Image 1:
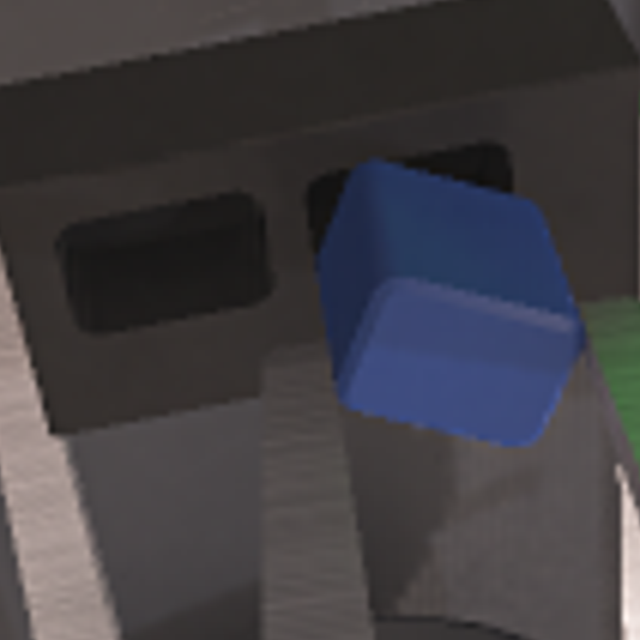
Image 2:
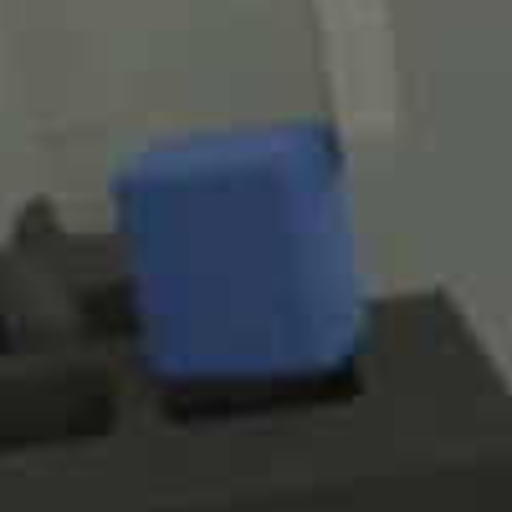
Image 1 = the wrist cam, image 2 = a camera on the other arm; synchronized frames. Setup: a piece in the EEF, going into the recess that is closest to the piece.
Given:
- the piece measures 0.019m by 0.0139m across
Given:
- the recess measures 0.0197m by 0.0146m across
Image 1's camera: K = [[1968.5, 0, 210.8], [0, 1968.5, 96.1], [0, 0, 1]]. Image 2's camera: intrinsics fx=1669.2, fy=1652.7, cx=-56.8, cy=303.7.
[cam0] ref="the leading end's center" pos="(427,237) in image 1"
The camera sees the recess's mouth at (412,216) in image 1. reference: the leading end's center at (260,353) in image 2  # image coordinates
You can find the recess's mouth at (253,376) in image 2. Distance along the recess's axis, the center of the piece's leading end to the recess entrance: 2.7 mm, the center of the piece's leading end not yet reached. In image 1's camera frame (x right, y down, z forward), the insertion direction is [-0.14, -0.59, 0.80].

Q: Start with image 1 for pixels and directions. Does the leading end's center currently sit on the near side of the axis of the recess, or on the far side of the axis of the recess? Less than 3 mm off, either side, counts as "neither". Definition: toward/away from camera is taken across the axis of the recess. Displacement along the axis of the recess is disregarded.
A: neither

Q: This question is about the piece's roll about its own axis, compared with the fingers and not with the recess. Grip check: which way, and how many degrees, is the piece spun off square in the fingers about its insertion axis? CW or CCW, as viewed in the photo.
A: CW 26.2°

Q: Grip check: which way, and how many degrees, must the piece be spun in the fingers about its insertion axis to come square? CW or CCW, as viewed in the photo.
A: CCW 26.2°

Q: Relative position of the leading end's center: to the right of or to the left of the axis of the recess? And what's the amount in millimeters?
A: 1 mm right

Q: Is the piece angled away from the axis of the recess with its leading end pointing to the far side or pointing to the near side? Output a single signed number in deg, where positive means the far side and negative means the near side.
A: 10.7

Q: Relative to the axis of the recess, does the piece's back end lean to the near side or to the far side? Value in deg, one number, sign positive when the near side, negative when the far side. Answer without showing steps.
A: 10.7

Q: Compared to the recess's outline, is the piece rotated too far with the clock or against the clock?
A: with

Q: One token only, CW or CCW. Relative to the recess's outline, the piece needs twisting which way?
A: CCW
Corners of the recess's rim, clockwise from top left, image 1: (302,177), (510,137), (516,253), (318,292)
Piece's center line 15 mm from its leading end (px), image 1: (450,326)
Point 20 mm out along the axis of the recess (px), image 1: (462,363)
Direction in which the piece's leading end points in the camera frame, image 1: [-0.04, -0.46, 0.89]
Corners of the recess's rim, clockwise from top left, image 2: (145,356), (335,327), (370,397), (164,428)
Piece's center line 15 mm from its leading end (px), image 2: (231,210)
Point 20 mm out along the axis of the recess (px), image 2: (236,194)
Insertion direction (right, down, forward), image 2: [0.16, 0.88, 0.44]
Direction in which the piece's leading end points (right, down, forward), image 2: [0.24, 0.93, 0.27]
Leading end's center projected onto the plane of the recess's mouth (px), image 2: (262,377)
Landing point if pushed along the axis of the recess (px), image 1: (420,218)

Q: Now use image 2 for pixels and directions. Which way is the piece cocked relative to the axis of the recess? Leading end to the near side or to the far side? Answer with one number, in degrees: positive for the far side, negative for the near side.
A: -9.4

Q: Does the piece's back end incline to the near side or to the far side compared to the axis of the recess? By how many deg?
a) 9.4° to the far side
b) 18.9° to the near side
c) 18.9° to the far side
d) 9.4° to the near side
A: a
